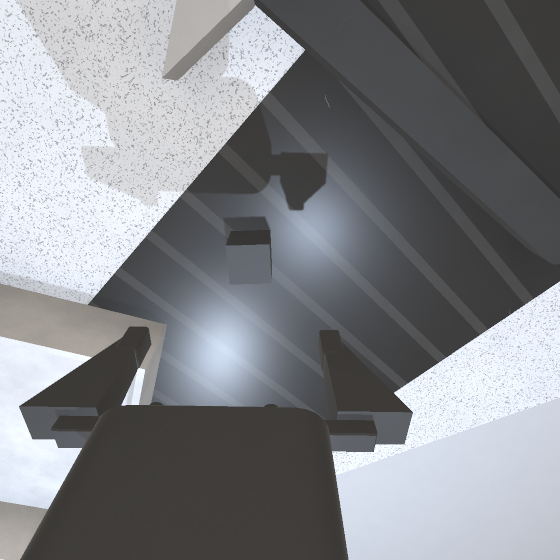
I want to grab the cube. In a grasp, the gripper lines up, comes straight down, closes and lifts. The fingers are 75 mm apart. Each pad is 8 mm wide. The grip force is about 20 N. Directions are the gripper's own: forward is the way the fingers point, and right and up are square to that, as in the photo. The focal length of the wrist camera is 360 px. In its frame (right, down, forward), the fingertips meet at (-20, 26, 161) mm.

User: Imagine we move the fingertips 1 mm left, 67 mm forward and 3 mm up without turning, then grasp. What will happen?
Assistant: The fingers miss it, and close on air.

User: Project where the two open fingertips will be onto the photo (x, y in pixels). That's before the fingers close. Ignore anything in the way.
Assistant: (183, 266) and (306, 269)

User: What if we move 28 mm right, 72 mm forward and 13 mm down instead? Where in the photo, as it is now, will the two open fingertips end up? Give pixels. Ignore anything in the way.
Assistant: (232, 286) and (349, 288)

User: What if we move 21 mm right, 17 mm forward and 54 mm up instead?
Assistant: (196, 207) and (373, 211)

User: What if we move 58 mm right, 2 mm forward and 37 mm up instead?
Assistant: (282, 261) and (465, 265)

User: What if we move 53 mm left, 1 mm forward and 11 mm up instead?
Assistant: (25, 311) and (199, 314)
